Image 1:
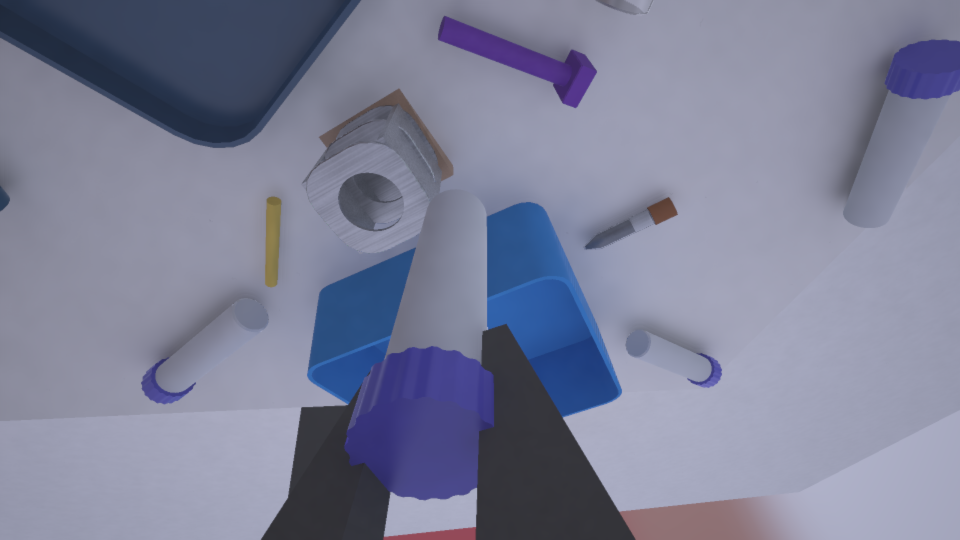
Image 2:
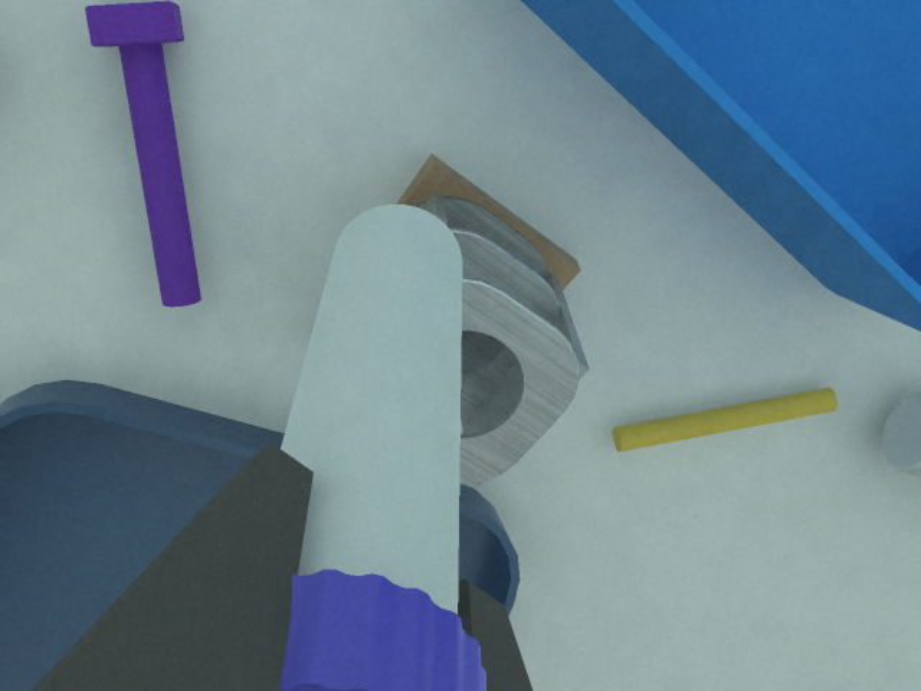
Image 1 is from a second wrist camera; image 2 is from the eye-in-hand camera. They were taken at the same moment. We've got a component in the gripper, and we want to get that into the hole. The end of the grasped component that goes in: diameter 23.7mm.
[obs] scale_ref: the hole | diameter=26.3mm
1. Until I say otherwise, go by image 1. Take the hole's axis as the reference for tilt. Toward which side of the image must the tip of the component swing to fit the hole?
Left
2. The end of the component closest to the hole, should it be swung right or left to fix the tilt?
It should be swung left.
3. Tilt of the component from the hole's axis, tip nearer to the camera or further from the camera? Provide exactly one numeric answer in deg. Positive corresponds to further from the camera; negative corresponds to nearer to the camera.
3.8
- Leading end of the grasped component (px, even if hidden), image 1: (456, 216)
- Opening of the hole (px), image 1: (371, 203)
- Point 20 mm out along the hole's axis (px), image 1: (361, 228)
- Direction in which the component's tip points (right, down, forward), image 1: [0.01, -0.51, 0.86]
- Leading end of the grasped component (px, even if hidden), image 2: (398, 261)
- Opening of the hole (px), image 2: (461, 386)
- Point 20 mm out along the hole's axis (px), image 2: (467, 439)
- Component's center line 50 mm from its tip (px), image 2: (376, 421)
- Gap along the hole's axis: 9 mm
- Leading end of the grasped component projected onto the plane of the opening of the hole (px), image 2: (398, 243)
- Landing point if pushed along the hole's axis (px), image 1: (456, 206)
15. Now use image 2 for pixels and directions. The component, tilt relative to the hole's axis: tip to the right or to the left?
Right
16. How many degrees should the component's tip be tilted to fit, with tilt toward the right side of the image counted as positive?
-3.5°
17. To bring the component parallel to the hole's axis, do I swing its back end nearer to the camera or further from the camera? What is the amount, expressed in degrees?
Nearer, 3.4°
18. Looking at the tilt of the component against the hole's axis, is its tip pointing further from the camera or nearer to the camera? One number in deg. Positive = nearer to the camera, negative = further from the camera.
3.4
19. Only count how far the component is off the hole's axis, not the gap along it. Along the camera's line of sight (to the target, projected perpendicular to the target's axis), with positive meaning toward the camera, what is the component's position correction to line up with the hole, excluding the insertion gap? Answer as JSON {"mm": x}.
{"mm": -33}
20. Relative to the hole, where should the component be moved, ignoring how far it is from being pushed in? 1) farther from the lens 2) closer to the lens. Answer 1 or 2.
1
